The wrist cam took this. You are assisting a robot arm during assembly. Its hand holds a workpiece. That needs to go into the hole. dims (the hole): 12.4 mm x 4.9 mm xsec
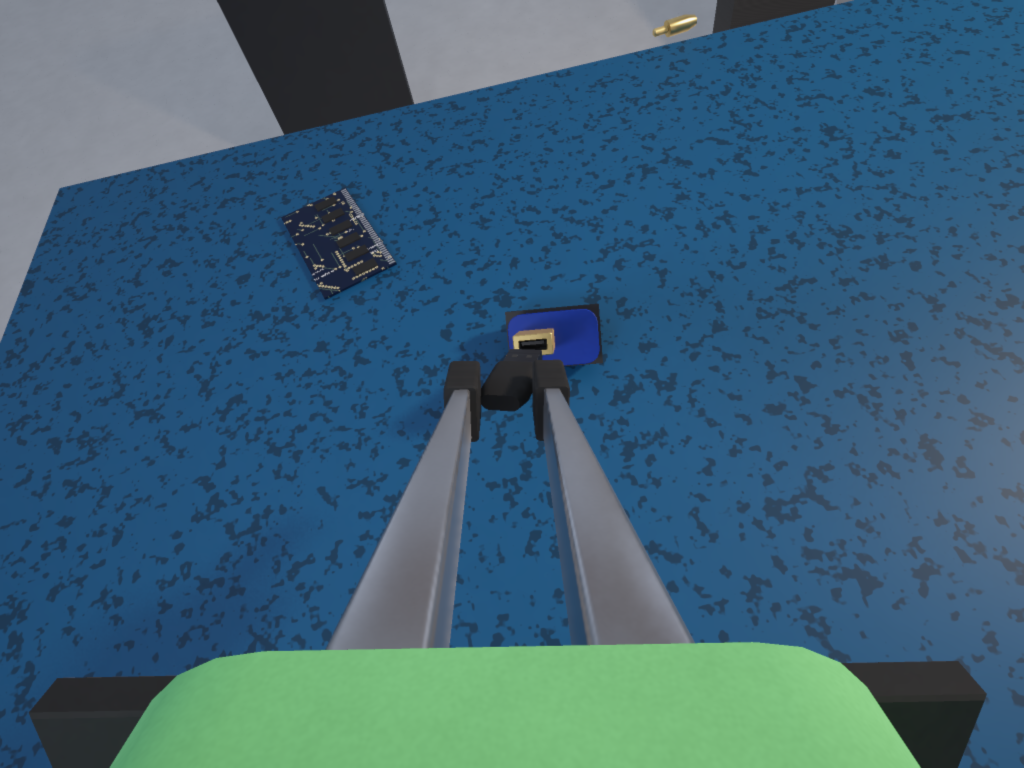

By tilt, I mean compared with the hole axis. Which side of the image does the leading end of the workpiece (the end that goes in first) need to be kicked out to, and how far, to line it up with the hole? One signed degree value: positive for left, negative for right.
10.0°

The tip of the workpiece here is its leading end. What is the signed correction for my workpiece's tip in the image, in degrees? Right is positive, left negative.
-10.0°

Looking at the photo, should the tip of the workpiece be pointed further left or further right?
It should be pointed further left.

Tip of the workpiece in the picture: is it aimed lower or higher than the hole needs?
higher

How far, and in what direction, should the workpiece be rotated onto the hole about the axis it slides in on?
3.9 degrees counterclockwise
